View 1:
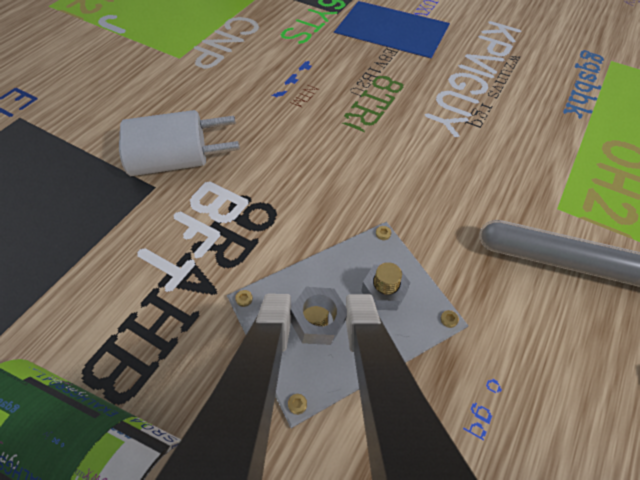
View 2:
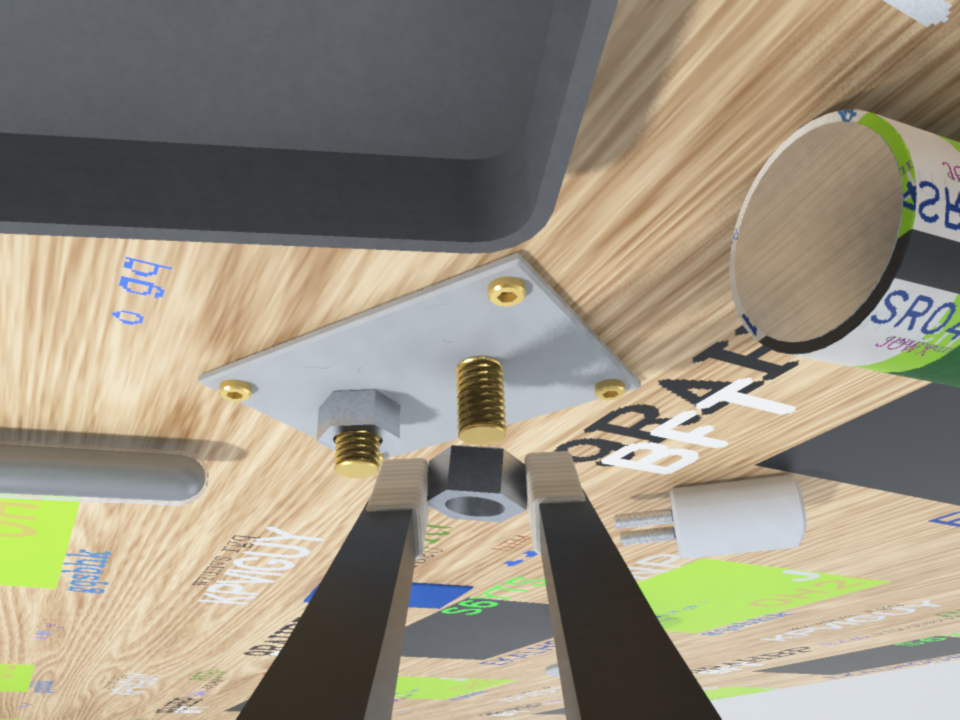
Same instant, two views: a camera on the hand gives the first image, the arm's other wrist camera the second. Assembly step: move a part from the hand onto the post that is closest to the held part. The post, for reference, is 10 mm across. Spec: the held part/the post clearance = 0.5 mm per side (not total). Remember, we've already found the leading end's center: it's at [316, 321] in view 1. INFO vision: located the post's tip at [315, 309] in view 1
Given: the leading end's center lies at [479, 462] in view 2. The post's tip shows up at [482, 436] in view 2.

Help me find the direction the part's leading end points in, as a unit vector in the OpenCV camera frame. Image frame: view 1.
[-0.13, 0.56, 0.82]
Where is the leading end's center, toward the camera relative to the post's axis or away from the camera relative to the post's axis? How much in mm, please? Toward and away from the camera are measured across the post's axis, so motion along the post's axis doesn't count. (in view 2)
8 mm toward
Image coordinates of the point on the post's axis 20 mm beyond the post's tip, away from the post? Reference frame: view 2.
[486, 534]
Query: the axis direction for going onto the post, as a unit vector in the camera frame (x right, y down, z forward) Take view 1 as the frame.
[-0.01, 0.56, 0.83]
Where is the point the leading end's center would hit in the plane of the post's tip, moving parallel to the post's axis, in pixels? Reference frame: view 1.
[316, 331]
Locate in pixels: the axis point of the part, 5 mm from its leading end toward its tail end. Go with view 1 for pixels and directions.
[318, 314]
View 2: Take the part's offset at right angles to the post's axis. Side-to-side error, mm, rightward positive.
-1 mm
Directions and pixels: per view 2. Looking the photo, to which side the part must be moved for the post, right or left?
Right
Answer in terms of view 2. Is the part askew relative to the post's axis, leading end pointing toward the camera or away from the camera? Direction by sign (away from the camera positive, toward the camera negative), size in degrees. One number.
0.0
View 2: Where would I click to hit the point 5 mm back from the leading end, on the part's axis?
[476, 488]
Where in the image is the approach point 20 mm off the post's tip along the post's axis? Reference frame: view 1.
[314, 282]
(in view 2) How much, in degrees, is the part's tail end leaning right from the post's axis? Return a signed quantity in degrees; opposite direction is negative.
-6.8
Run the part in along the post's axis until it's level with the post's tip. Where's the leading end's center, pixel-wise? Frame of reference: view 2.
[477, 419]
